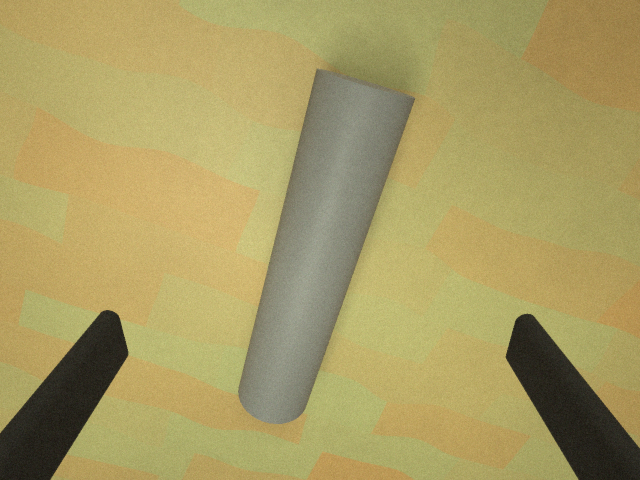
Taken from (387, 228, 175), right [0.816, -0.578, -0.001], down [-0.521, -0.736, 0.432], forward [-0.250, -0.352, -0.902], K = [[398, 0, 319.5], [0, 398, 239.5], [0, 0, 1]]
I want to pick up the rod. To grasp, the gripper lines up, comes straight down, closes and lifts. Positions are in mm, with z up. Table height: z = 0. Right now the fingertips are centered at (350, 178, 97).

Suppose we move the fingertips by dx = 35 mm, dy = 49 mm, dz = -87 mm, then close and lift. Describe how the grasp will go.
A finger catches its edge, and pushes it aside.

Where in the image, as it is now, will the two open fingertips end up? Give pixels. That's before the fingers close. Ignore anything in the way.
(194, 53) and (442, 56)

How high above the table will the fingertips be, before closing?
10 mm
